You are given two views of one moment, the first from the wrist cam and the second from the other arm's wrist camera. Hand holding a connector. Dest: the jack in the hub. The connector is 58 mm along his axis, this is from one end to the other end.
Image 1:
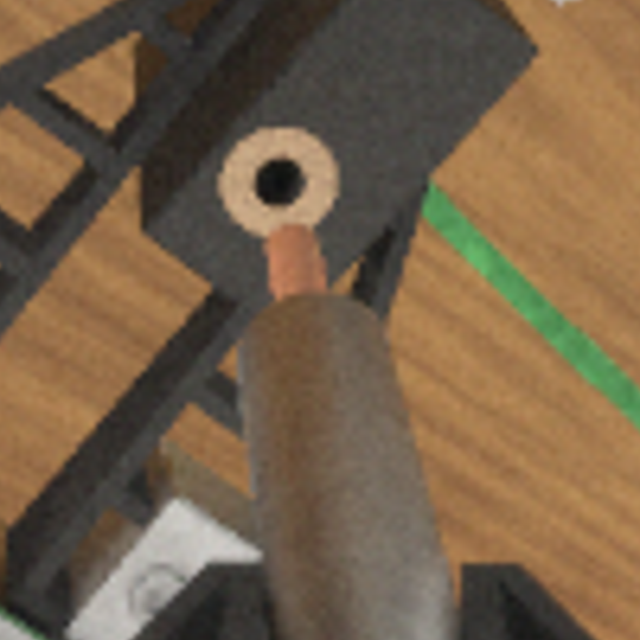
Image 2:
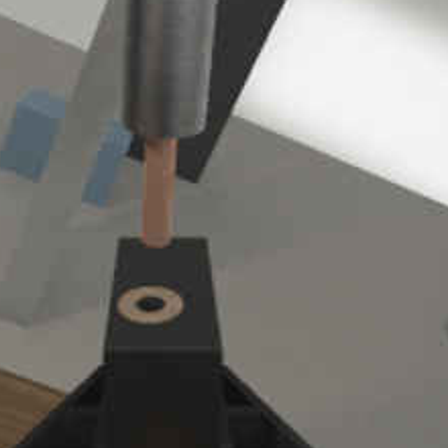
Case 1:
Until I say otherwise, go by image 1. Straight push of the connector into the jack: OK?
No. Swing the connector's back end 5° to the near side, pivoting on its tip. Move the connector 1 mm to the near side. Then slide it straight in.
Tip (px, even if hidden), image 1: (291, 242)
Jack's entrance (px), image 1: (279, 182)
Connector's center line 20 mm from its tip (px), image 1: (316, 374)
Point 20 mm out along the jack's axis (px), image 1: (302, 276)
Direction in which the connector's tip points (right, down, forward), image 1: [-0.10, -0.34, 0.93]
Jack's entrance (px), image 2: (150, 304)
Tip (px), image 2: (155, 242)
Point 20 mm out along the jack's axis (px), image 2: (149, 178)
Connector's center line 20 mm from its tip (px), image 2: (163, 107)
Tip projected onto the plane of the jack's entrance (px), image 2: (155, 307)
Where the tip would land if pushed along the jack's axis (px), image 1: (280, 195)
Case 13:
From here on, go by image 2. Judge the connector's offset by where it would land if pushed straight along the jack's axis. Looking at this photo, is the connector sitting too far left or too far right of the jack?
It's sitting too far right.
